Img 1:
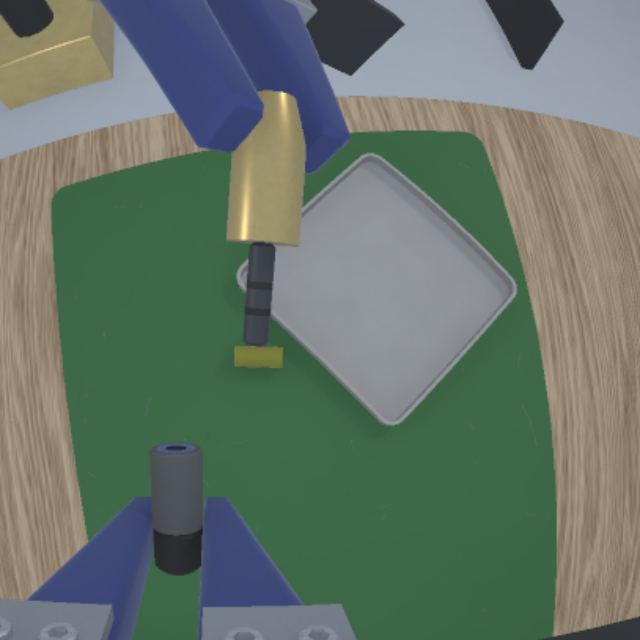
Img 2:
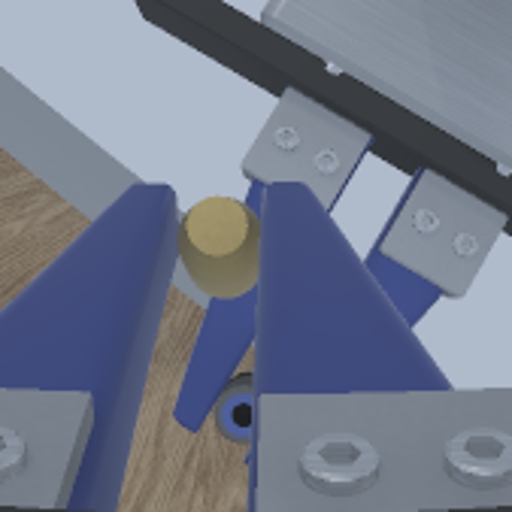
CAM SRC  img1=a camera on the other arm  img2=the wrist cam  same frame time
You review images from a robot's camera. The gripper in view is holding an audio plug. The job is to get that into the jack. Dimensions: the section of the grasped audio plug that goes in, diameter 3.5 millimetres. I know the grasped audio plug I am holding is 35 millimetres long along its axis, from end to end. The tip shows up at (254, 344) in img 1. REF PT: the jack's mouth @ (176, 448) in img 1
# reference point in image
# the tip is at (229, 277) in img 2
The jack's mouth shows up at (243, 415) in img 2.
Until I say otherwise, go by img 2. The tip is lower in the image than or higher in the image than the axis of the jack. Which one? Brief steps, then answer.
Tip at (229, 277), jack at (243, 415)
Gap along the axis ≈ 19.2 mm
Pushed straight in, it lands at (236, 278)
Its miss has a component of 137.0 px up in the image
Scale that way ≈ 6.23 px/mm
Offset = 137.0 / 6.23 = 22.0 mm
=> Higher
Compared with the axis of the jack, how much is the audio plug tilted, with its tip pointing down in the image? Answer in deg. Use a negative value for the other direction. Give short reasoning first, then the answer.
Tip at (229, 277)
30 mm back along its center line: (219, 234)
If it were straight, that would be at (212, 275)
The difference has a component of 41.3 px up in the image
At about 9.38 px/mm, that's 41.3 / 9.38 = 4.4 mm
Its back end leans asin(4.4 / 30) = 8° that way, so its tip points down in the image
=> 8
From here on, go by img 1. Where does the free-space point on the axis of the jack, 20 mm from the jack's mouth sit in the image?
(174, 337)
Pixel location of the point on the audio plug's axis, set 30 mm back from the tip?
(270, 129)
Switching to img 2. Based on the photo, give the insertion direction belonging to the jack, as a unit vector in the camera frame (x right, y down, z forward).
[0.00, 0.16, 0.99]
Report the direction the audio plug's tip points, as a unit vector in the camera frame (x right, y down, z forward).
[-0.02, 0.30, 0.95]
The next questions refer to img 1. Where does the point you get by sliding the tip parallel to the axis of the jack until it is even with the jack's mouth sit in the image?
(252, 479)
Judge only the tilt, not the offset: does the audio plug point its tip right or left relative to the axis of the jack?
Left
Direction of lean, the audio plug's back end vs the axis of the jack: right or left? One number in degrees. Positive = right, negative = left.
3
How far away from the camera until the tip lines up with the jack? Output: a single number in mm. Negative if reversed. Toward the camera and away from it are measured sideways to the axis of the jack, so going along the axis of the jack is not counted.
18.3
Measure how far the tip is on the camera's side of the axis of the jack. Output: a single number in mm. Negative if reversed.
18.3
